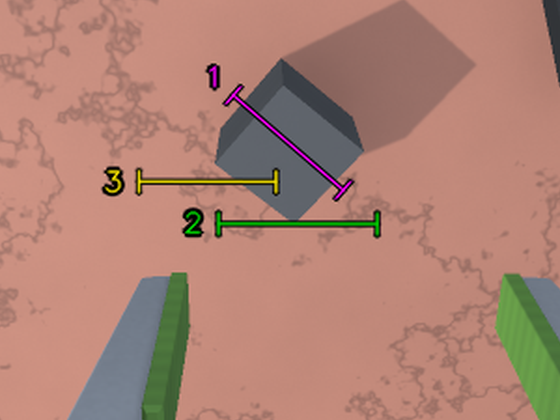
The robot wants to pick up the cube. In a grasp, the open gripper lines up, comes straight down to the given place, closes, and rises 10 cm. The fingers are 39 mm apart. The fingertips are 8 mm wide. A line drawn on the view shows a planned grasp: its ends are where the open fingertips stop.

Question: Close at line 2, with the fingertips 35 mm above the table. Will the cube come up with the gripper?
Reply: No
